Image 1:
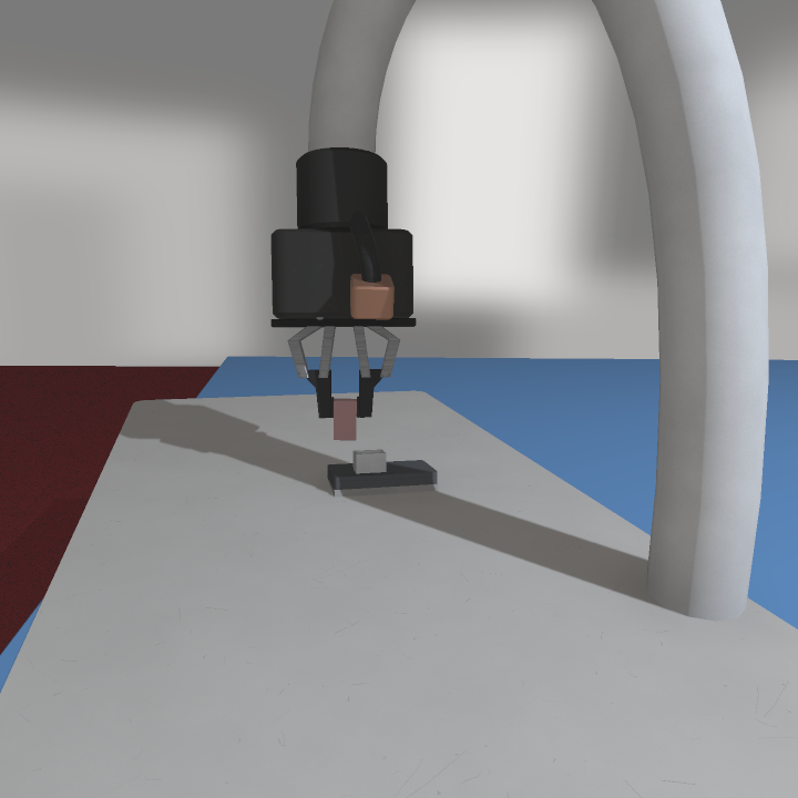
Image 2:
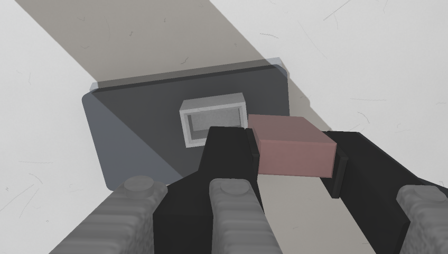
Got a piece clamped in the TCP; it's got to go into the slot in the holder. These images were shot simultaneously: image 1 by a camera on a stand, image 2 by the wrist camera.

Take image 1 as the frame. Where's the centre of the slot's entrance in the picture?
(369,451)
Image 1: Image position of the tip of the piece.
(344,439)
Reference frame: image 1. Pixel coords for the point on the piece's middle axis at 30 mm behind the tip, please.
(345,401)
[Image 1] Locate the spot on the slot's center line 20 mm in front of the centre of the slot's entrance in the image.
(369,426)
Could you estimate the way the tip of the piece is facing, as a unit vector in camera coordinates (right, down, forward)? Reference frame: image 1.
[-0.04, 0.98, 0.21]
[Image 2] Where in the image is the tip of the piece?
(274,127)
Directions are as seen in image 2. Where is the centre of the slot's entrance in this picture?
(215,125)
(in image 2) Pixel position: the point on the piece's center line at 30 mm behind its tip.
(295,157)
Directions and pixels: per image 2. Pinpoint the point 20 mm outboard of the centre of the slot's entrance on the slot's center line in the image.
(214,146)
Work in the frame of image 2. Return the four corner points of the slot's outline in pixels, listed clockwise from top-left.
(187,116), (239,109), (242,134), (191,141)
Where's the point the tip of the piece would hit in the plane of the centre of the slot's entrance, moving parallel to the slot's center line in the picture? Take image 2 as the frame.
(269,117)
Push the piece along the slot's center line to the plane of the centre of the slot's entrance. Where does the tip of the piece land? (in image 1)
(344,453)
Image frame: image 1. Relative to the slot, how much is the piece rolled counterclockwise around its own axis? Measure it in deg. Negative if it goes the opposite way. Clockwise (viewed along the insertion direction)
-10.4
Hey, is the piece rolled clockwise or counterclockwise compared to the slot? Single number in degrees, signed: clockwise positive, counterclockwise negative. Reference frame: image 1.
10.4
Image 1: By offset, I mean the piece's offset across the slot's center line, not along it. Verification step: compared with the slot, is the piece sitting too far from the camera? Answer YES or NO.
NO
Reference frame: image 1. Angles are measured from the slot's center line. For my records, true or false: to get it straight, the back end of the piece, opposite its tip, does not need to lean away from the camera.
False
